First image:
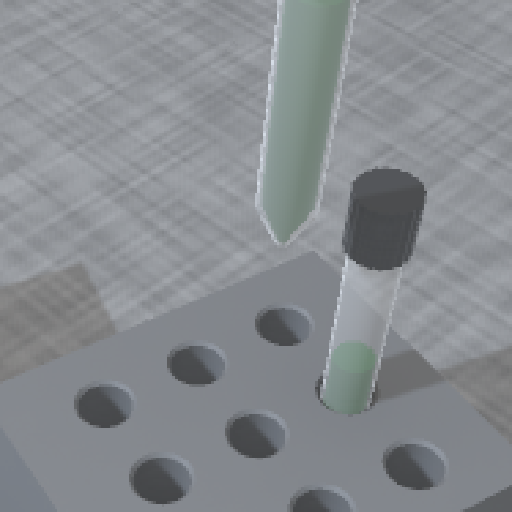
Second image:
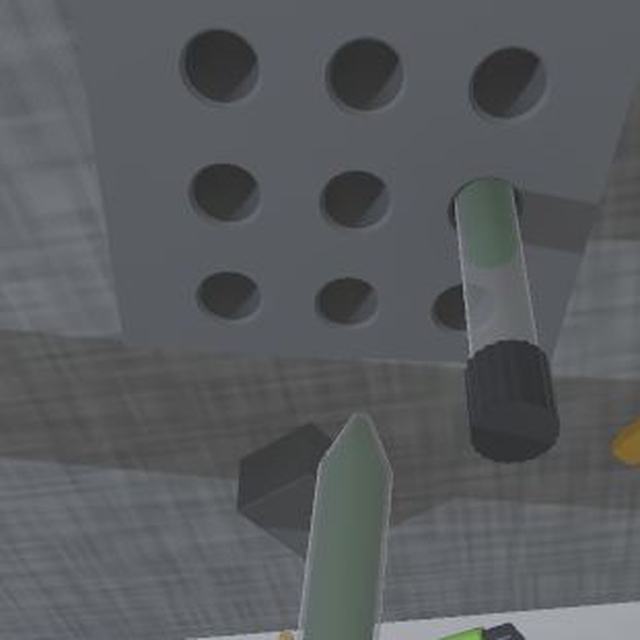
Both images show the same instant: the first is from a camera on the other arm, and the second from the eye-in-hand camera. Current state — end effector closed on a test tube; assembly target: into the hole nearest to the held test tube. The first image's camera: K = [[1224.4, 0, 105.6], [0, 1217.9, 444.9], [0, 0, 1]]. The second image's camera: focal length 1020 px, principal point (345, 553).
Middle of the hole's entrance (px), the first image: (257, 433)
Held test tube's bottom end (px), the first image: (282, 241)
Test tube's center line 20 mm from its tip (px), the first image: (294, 157)
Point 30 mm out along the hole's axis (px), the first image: (270, 328)
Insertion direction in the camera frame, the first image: [0.02, 0.63, 0.78]
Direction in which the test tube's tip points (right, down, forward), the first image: [0.03, 0.51, 0.86]
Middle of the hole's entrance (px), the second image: (356, 203)
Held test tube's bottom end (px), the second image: (361, 417)
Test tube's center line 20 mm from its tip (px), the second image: (348, 538)
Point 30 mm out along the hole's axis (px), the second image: (358, 321)
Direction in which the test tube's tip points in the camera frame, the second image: [0.09, -0.87, 0.49]
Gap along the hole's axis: 51 mm
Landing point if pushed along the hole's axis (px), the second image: (358, 202)
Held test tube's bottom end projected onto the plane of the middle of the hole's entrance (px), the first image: (257, 431)

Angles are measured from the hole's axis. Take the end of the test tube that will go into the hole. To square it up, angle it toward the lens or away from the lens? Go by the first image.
Toward the lens

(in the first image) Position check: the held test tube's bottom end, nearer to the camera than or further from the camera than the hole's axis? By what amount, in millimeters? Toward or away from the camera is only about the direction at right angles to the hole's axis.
0 mm
